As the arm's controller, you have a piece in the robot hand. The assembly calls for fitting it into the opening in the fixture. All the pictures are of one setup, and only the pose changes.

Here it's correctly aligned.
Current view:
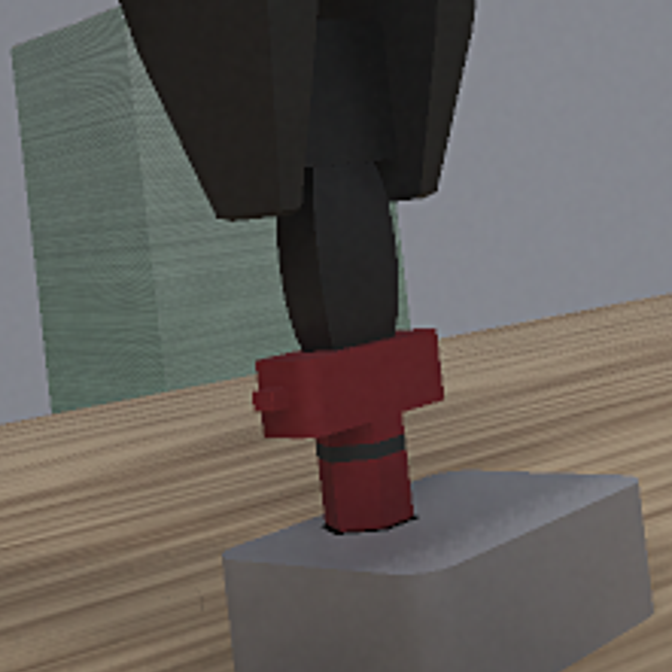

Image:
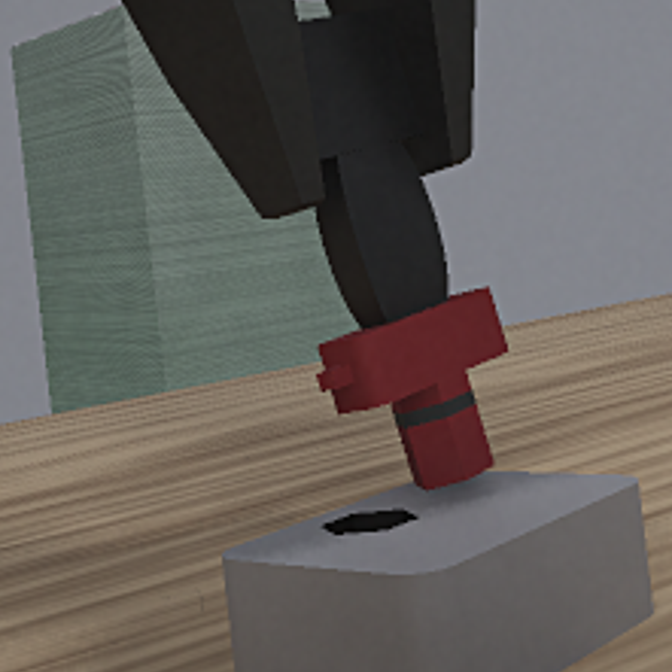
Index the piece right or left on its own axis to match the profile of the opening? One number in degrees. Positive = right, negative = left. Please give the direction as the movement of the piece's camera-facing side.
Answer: 6.8

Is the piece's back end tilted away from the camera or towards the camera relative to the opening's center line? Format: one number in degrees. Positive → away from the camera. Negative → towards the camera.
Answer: 1.0

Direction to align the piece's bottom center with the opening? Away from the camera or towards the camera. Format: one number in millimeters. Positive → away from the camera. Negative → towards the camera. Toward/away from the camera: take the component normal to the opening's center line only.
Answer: -11.6

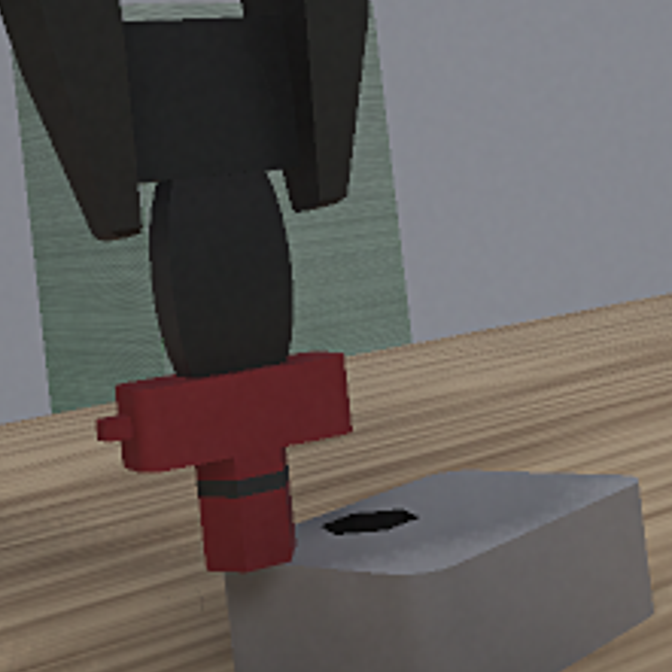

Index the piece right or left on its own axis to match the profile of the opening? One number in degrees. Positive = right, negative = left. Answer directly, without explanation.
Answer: 21.2

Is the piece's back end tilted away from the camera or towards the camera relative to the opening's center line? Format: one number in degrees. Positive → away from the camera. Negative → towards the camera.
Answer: -0.5

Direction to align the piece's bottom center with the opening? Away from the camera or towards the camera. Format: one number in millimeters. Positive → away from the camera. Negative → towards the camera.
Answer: 15.2

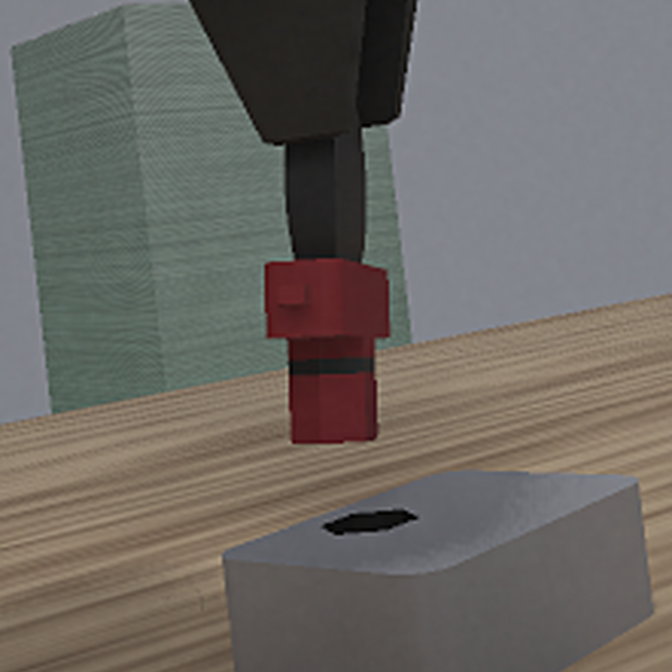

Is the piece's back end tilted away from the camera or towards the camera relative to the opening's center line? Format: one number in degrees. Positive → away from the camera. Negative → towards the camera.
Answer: 6.8

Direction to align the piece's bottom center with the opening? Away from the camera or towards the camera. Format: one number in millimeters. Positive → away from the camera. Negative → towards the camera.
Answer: -2.8
